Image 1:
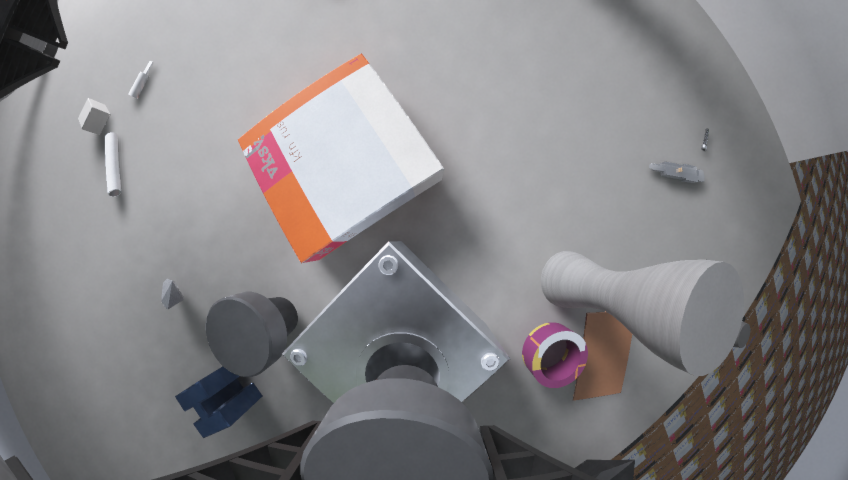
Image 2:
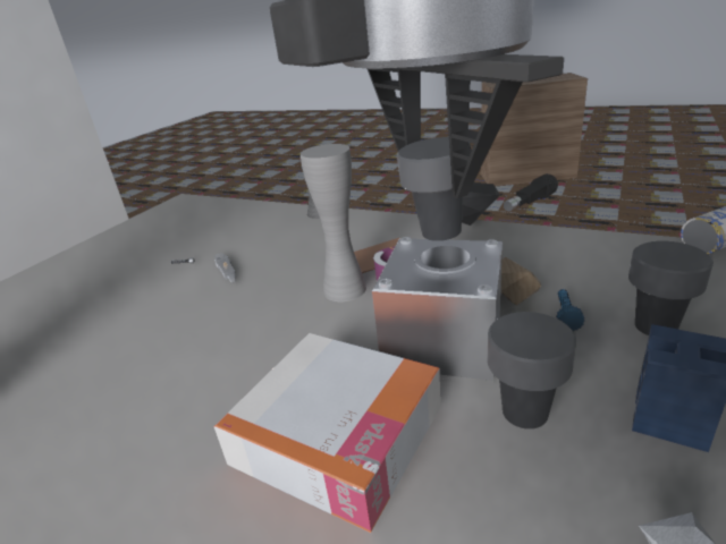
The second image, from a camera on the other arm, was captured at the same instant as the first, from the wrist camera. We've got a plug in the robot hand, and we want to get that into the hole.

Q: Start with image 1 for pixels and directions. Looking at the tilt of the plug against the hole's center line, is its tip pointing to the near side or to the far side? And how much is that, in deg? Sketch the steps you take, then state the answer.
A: If it were straight, the plug would be seen about 29° from end-on
It's seen about 25° from end-on
Its rear end leans 29 - 25 = 4° to the near side, so its tip points to the far side
=> Far side, 4 degrees

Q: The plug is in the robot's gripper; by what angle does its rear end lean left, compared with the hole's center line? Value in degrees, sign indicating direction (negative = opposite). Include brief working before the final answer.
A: Tip at (405, 395)
30 mm back along its center line: (399, 449)
If it were straight, that would be at (397, 455)
The difference has a component of 1.6 px right
At about 4.58 px/mm, that's 1.6 / 4.58 = 0.3 mm
Its rear end leans asin(0.3 / 30) = 1° that way, so its tip points left
=> -1
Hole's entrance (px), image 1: (402, 377)
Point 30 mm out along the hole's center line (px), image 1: (393, 423)
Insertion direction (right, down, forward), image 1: [0.01, 0.00, 1.00]
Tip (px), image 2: (441, 231)
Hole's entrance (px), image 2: (444, 256)
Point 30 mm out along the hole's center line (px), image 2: (443, 204)
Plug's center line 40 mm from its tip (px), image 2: (434, 158)
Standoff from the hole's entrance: 13.9 mm
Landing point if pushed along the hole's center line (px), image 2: (442, 255)
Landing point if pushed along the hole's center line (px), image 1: (408, 377)
